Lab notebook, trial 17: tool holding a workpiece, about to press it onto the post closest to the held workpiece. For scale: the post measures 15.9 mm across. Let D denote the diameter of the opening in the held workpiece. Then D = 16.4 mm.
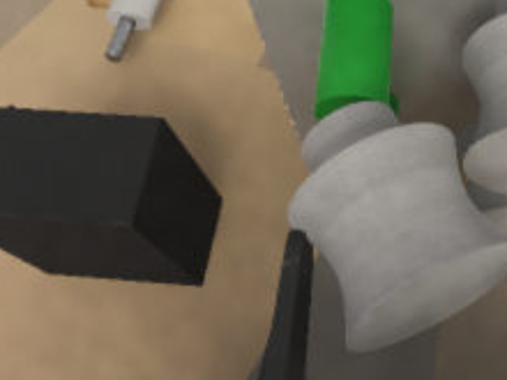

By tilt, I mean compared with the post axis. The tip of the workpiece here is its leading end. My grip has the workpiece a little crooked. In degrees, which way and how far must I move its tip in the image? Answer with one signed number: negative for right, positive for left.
-28°
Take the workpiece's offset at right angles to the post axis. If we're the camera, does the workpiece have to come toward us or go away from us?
away from us
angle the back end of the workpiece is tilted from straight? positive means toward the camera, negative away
+6°
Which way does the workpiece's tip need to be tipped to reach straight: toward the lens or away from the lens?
Toward the lens, by 6°.
